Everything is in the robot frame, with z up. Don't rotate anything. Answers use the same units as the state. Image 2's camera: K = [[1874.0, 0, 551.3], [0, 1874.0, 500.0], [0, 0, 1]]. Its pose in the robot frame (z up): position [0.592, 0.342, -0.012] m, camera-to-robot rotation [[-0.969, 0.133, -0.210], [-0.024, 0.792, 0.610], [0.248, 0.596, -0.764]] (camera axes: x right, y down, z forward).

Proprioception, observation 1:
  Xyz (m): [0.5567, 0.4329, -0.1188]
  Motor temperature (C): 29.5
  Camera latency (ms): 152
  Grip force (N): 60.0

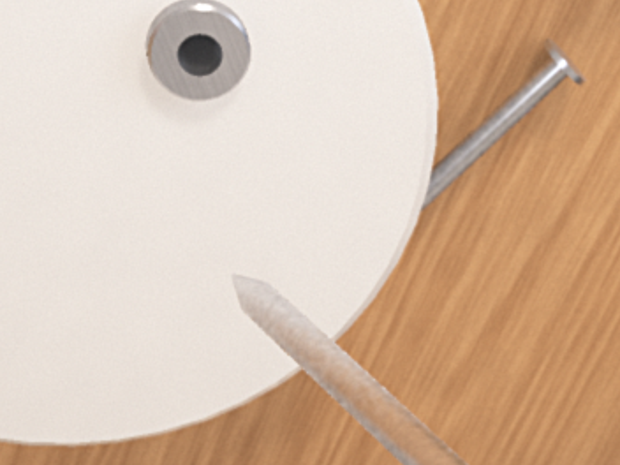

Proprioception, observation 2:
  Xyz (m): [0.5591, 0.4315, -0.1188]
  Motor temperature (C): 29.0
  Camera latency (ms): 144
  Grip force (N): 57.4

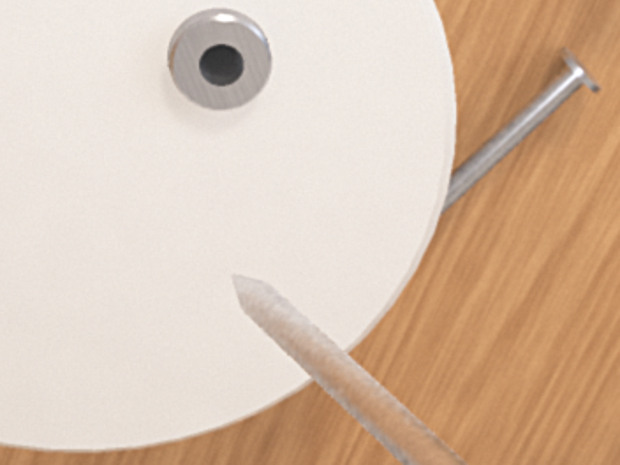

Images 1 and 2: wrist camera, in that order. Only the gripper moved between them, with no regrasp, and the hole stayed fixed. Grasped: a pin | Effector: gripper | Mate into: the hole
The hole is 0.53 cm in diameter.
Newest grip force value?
57.4 N

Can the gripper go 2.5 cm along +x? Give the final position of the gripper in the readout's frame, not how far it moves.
[0.5841, 0.4315, -0.1188]

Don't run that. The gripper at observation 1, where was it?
[0.5567, 0.4329, -0.1188]

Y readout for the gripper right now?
0.4315 m
